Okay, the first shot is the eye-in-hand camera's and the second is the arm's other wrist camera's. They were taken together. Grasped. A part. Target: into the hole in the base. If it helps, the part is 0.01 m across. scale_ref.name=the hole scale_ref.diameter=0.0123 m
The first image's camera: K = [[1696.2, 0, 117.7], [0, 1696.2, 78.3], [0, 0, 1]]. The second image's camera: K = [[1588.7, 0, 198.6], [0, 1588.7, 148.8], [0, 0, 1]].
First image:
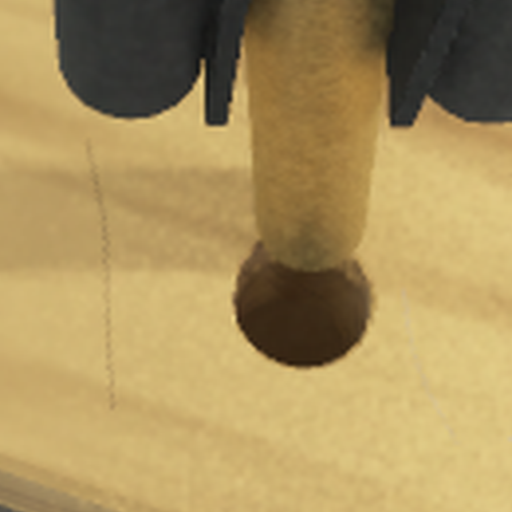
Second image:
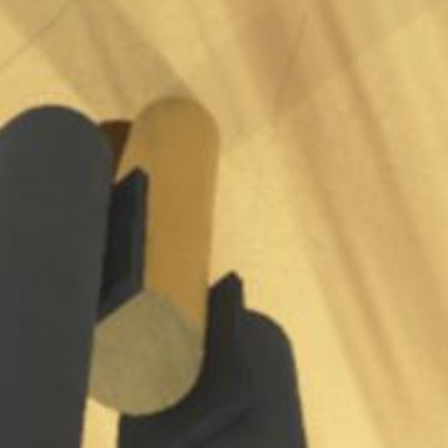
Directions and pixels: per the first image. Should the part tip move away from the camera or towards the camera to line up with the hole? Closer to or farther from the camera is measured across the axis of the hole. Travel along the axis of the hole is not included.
towards
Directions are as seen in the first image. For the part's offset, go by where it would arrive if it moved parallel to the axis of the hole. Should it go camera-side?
Yes.
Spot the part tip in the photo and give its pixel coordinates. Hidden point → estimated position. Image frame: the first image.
(310, 218)
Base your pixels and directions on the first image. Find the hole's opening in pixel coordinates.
(302, 298)
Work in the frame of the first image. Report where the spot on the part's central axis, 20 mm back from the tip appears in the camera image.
(313, 139)
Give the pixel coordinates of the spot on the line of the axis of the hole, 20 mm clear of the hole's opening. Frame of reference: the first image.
(318, 232)
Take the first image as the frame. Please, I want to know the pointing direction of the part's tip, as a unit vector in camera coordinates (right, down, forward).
[0.09, 0.39, 0.92]
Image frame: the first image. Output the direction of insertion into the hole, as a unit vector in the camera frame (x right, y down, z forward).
[0.04, 0.38, 0.93]
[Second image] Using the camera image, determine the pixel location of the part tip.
(175, 140)
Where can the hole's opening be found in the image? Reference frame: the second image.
(119, 173)
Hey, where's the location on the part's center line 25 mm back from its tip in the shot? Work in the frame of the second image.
(161, 208)
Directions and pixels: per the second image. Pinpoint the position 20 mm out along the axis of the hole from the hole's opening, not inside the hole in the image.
(108, 239)
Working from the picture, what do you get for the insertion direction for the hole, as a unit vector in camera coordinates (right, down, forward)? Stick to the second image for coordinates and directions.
[0.01, -0.31, 0.95]
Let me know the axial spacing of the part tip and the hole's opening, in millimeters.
0
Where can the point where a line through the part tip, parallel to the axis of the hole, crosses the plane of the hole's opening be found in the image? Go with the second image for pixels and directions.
(175, 139)
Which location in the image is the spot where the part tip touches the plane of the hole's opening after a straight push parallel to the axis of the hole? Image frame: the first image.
(310, 219)
